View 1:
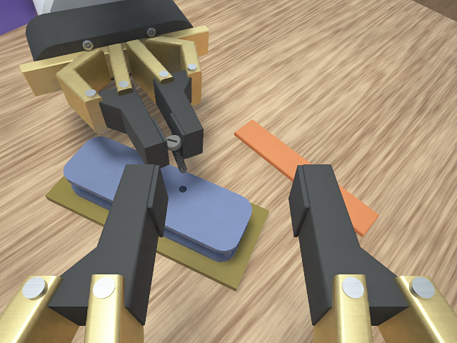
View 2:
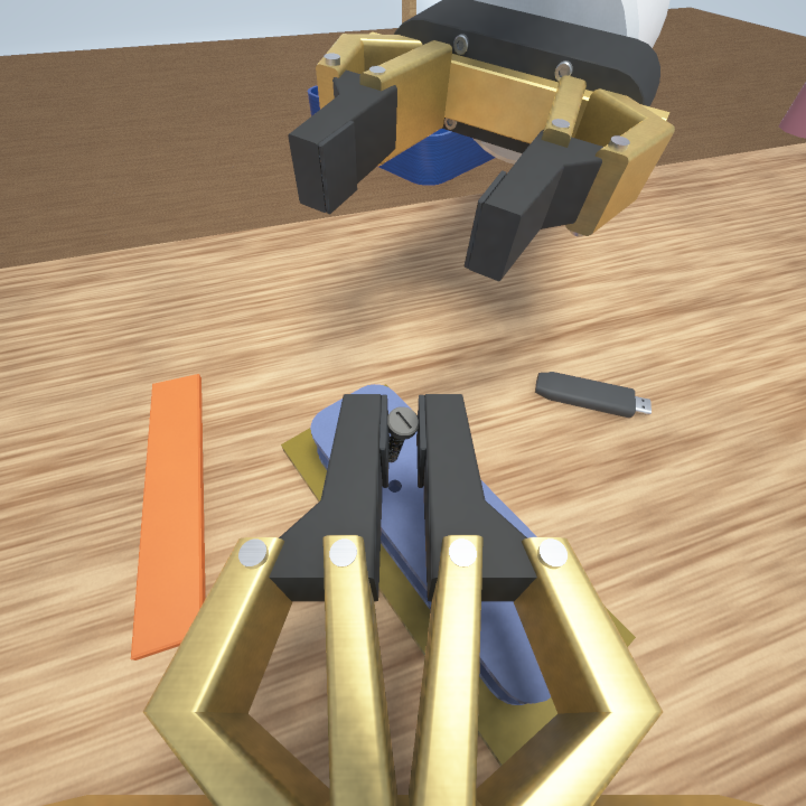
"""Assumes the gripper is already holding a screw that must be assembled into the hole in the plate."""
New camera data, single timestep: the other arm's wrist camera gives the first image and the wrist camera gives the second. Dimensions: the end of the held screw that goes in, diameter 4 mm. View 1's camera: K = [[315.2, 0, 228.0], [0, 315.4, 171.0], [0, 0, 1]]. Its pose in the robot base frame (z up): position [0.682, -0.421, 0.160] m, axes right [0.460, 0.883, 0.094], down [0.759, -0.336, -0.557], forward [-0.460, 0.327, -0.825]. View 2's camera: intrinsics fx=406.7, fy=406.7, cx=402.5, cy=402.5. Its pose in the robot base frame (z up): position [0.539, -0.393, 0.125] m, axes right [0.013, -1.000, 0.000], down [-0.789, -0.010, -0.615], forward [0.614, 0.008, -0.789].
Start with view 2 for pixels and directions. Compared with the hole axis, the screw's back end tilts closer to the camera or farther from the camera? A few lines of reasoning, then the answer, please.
Tip at (390, 456)
20 mm back along its center line: (402, 424)
If it were straight, that would be at (388, 413)
The difference has a component of 10.0 px closer to the camera
At about 3.4 px/mm, that's 10.0 / 3.4 = 2.9 mm
Its back end leans asin(2.9 / 20) = 8° that way, so its tip points farther from the camera
Answer: closer

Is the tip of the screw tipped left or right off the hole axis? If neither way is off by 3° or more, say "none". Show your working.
Tip at (390, 456)
20 mm back along its center line: (402, 424)
If it were straight, that would be at (388, 413)
The difference has a component of 12.8 px right
At about 4.18 px/mm, that's 12.8 / 4.18 = 3.1 mm
Its back end leans asin(3.1 / 20) = 9° that way, so its tip points left
Answer: left

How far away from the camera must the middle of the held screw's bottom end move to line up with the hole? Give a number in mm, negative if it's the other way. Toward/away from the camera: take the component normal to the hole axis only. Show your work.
View 2: tip at (390, 456), hole at (394, 486)
View 1: tip at (183, 170), hole at (182, 189)
Let g be the gap along the axis, d the offset away from view 2's camera, and s the offset to the right in view 2
s ≈ -0.8 mm
In view 2 it looks 8.2 mm out along the axis: 0.44 g + 0.9 d + 0.01 s = 8.2
In view 1 it looks 9.5 mm out along the axis: 0.51 g - 0.78 d - 0.35 s = 9.5
Solving: g = 18.3 mm, d = 0.2 mm
Answer: -0.2
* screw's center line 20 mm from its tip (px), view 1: (173, 143)
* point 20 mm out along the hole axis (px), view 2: (393, 453)
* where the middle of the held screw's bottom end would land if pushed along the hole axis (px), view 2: (392, 485)
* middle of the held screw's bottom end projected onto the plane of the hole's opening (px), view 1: (184, 188)

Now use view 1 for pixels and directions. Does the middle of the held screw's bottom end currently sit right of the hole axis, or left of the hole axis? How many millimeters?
right, 0.8 mm

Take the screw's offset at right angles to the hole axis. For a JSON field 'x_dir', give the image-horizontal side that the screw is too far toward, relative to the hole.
right
